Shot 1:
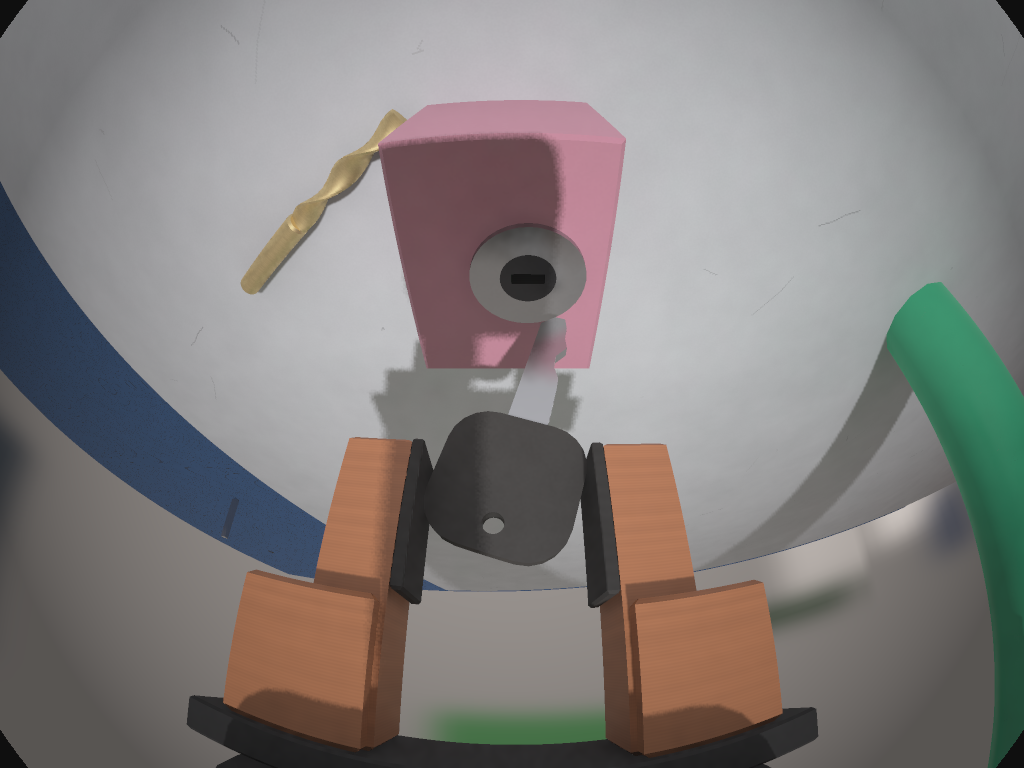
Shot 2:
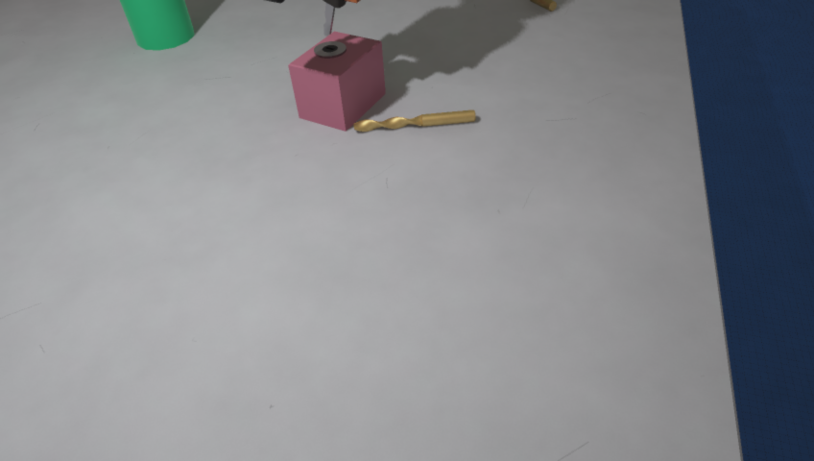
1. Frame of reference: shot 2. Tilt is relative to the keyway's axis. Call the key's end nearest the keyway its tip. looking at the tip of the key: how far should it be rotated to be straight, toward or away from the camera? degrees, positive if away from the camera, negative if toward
-7°
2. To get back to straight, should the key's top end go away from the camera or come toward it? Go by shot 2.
Away
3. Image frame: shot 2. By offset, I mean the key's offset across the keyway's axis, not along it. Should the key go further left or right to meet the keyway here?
right
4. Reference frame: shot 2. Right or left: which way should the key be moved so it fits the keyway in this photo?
right
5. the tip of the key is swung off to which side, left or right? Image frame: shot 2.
left
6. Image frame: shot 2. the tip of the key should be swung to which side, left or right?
right
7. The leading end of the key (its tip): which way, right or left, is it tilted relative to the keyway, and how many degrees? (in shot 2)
Left, 15°
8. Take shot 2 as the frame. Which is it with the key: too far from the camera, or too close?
Too far from the camera, 11 mm.
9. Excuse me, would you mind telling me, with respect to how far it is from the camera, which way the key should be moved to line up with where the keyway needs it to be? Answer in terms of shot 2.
Nearer the camera
